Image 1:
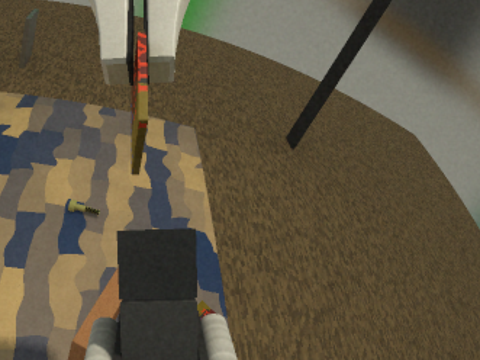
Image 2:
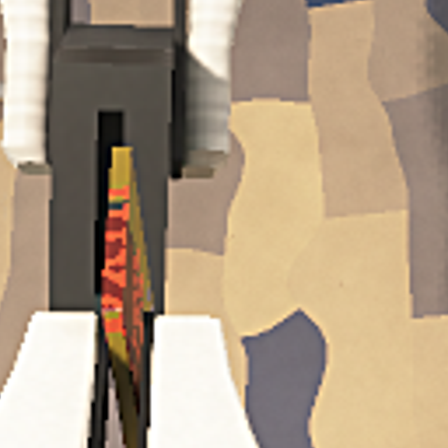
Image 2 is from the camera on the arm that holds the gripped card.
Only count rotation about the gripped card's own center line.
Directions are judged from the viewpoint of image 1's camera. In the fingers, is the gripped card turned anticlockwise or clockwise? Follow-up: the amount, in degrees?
clockwise, 8.0°

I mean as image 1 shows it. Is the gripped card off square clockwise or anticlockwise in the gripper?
clockwise

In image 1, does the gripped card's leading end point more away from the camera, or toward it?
toward
